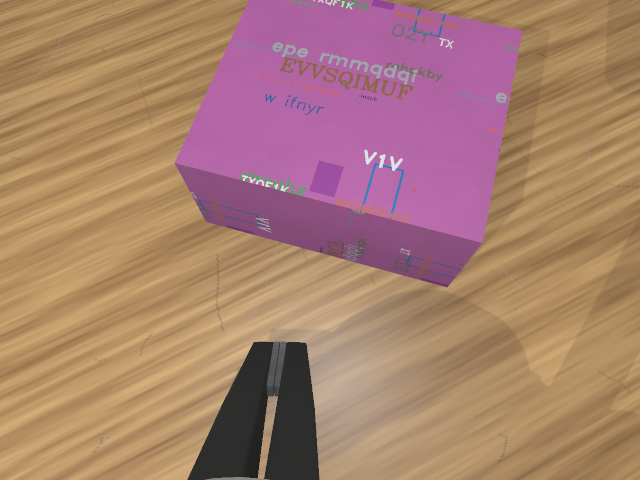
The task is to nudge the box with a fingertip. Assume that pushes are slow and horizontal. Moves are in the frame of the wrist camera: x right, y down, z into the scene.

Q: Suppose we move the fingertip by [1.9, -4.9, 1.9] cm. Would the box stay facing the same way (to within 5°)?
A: Yes.

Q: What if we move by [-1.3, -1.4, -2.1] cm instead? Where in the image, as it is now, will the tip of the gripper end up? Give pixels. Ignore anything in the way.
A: [232, 315]
